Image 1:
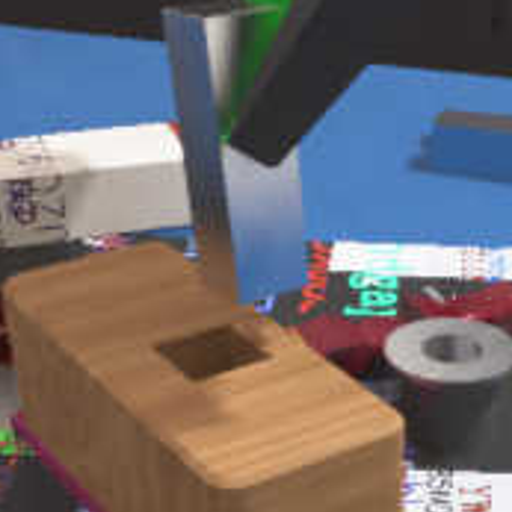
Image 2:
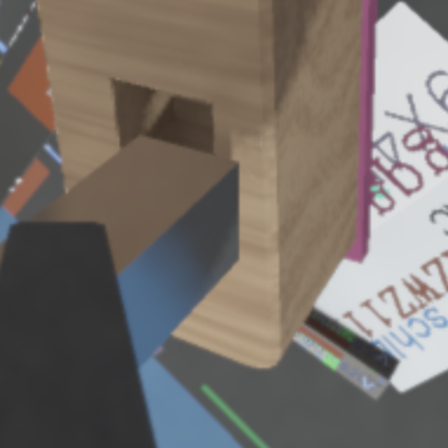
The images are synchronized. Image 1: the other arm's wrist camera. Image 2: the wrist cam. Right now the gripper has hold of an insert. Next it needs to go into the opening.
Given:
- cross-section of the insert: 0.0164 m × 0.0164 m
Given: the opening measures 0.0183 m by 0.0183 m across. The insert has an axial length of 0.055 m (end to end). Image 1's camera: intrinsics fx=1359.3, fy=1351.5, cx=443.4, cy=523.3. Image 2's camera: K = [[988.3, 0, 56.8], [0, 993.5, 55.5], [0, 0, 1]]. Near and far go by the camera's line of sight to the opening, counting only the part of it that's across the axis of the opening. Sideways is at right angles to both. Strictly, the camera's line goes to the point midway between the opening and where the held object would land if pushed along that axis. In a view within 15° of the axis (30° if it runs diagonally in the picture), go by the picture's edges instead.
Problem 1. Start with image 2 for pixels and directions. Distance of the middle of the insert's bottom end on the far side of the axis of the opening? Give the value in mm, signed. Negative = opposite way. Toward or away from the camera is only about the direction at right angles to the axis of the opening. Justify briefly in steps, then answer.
Image 2: leading end at (189, 196), opening at (163, 139)
Image 1: leading end at (255, 286), opening at (211, 351)
Let g be the gap along the axis, d the offset away from image 2's camera, and s the offset to the right in image 2
s ≈ 8.8 mm
In image 2 it looks 3.3 mm out along the axis: 0.72 g + 0.69 d - 0.03 s = 3.3
In image 1 it looks 12.8 mm out along the axis: 0.88 g - 0.47 d - 0.08 s = 12.8
Solving: g = 11.6 mm, d = -7.0 mm
So: -7.0
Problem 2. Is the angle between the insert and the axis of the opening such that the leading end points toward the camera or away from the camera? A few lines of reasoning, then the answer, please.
Leading end at (189, 196)
10 mm back along its center line: (154, 228)
If it were straight, that would be at (155, 235)
The difference has a component of 4.1 px toward the camera
At about 4.54 px/mm, that's 4.1 / 4.54 = 0.9 mm
Its rear end leans asin(0.9 / 10) = 5° that way, so its leading end points away from the camera
So: Away
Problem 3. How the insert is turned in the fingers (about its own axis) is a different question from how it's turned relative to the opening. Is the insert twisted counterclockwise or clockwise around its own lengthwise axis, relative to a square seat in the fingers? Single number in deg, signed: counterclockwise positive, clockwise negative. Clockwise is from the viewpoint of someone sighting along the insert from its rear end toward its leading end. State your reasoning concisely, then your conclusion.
Across its leading end, its midline runs from (142, 182) to (240, 211)
Square in the fingers, that would run from (143, 174) to (239, 219)
So it's rolled about 10° counterclockwise
So: 10
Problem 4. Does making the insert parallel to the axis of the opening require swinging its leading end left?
Yes
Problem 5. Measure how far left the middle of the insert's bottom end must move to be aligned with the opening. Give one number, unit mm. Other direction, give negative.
8.8
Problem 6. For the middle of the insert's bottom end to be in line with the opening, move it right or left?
Left
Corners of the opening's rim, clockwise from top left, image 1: (150, 345), (228, 322), (272, 357), (193, 381)
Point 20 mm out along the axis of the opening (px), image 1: (204, 262)
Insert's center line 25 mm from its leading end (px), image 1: (240, 166)
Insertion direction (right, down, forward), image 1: [-0.03, 0.81, 0.58]
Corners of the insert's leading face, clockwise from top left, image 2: (141, 134), (240, 160), (239, 259), (144, 227)
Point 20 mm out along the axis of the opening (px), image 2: (96, 208)
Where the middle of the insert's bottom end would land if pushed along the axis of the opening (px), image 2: (226, 154)
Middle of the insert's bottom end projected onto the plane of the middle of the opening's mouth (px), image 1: (257, 336)
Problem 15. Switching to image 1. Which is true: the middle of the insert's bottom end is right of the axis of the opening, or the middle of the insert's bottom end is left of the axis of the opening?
Right
